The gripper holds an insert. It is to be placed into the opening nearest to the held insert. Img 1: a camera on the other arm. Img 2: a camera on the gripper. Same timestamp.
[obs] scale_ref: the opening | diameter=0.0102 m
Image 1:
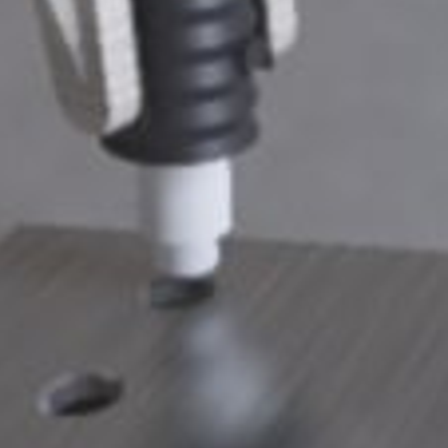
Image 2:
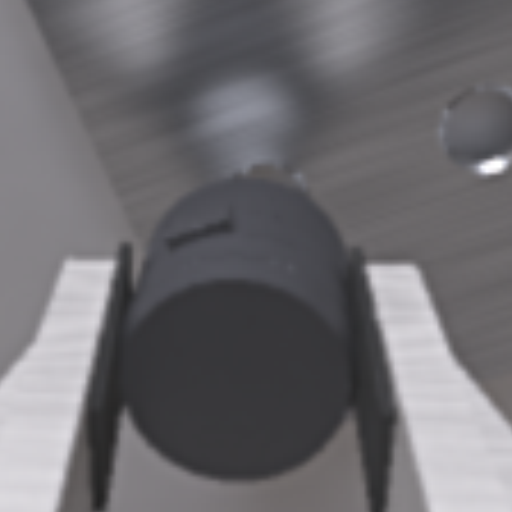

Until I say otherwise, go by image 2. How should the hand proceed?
Swing the insert's back end 3° to the right and 5° further from the camera, pivoting on its tip. Shift the insert 1.8 mm to the right and 0.6 mm further from the camera. Then slide it straight in.

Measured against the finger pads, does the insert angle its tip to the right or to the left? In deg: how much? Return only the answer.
right, 3°
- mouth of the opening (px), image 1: (178, 291)
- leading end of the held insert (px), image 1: (186, 262)
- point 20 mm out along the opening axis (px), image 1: (157, 162)
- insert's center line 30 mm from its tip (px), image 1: (176, 65)
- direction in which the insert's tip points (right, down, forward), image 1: [0.01, 0.93, 0.36]
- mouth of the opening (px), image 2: (266, 203)
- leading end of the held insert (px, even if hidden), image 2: (252, 212)
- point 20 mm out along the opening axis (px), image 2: (270, 277)
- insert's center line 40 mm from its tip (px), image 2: (237, 360)
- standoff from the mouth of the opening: 3.9 mm
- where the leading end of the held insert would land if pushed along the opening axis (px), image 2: (252, 199)
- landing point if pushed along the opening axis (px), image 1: (189, 286)
